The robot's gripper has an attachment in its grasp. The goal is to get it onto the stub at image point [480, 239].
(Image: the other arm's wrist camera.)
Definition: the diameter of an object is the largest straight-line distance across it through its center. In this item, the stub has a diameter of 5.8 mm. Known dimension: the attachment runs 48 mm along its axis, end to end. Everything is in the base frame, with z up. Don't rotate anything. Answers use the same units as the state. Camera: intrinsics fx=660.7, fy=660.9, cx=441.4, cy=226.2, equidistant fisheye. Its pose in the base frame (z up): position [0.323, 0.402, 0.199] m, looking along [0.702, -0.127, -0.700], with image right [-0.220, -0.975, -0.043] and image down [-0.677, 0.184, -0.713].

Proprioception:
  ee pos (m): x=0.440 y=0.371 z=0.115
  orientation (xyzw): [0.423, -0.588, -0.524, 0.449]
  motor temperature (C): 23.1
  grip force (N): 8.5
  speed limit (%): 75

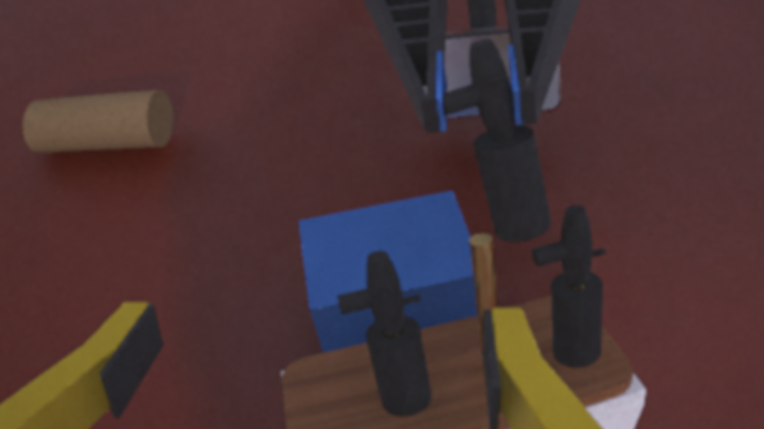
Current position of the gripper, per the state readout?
x=0.440 y=0.371 z=0.115
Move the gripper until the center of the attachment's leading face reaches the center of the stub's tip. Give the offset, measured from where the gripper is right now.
x=0.001 y=0.011 z=-0.002
